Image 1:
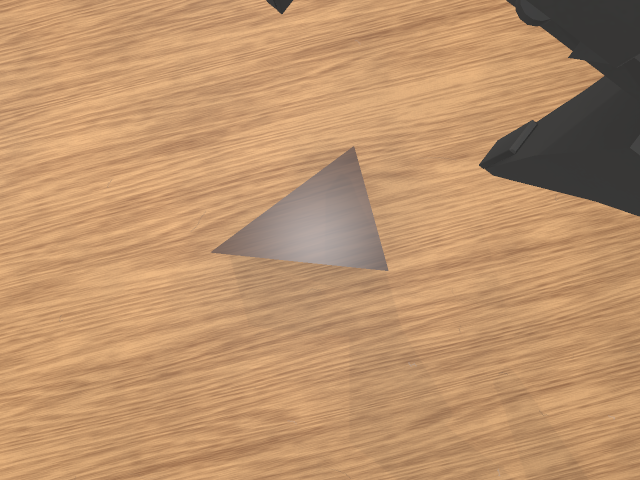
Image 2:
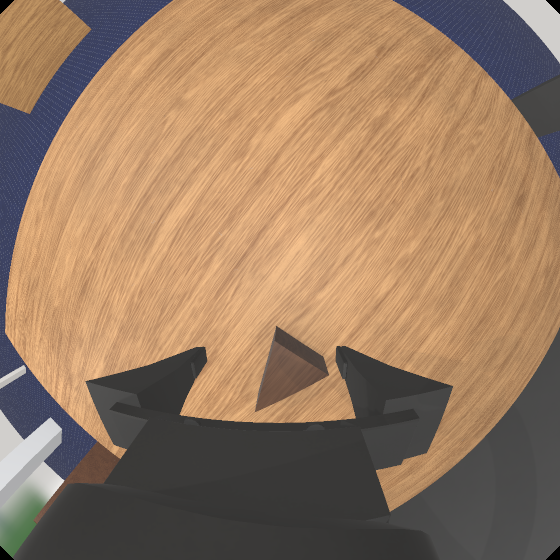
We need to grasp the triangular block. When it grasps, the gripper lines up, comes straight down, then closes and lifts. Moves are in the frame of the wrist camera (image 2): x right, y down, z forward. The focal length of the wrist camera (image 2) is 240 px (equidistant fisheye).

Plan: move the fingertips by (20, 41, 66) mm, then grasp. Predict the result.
It's held firmly, and lifts cleanly.
